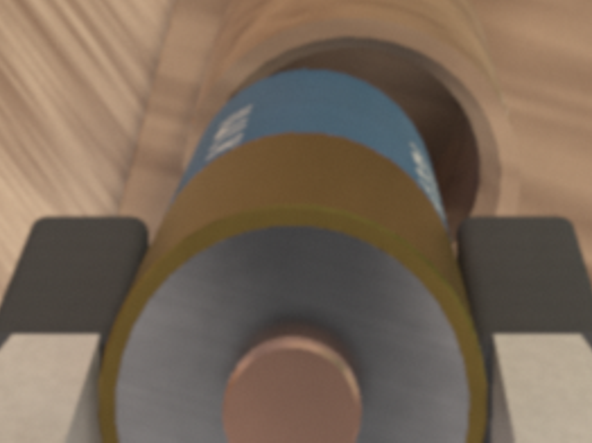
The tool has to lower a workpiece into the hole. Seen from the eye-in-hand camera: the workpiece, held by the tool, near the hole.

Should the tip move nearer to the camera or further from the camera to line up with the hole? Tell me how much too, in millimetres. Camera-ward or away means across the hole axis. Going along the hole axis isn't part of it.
nearer, 0.3 mm

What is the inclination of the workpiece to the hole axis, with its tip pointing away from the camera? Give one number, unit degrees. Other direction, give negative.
12

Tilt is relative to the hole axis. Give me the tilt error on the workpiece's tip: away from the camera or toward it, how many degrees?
Away from the camera, 12°

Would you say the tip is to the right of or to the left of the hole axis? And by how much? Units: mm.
left, 4.4 mm

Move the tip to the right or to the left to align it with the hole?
right
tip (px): (310, 192)
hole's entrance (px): (351, 179)
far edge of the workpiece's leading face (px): (307, 318)
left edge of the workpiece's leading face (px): (187, 190)
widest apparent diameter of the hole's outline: 261 px
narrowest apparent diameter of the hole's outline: 244 px
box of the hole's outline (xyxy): [222, 55, 481, 299]
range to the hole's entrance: 14.3 cm
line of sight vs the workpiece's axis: 15 degrees
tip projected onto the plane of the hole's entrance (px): (311, 181)
